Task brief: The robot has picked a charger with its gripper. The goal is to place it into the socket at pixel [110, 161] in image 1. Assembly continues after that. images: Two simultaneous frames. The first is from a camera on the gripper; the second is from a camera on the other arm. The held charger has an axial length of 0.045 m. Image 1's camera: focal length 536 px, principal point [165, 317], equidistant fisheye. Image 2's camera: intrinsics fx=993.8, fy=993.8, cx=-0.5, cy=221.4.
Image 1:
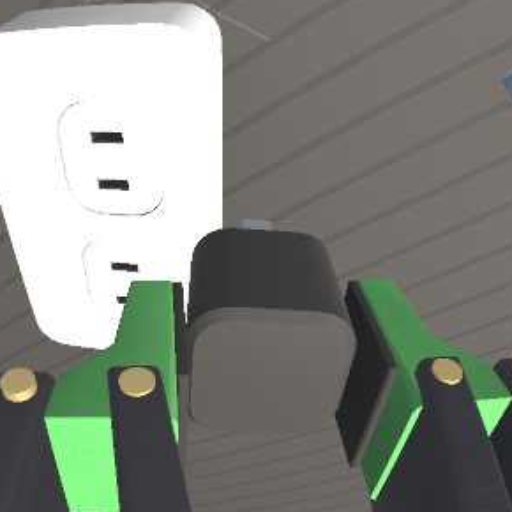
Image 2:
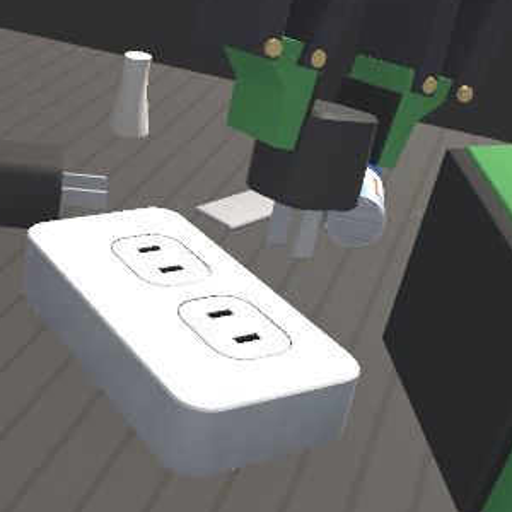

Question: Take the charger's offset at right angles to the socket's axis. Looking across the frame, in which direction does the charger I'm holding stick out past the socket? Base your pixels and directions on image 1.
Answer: To the right.
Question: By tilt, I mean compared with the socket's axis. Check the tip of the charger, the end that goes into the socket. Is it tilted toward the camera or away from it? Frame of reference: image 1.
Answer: Away from it
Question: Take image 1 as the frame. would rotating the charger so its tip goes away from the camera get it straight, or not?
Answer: no
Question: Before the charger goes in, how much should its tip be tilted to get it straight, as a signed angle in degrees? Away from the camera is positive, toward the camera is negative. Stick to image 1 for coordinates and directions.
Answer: -11°
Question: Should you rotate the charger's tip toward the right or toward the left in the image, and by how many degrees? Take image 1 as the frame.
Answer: Toward the right, 5°
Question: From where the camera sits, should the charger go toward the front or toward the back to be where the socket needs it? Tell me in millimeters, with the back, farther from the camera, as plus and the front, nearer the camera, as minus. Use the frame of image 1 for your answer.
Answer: -4.5 mm
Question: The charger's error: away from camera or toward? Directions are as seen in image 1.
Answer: Away from the camera.
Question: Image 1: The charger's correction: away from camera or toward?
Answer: Toward the camera.
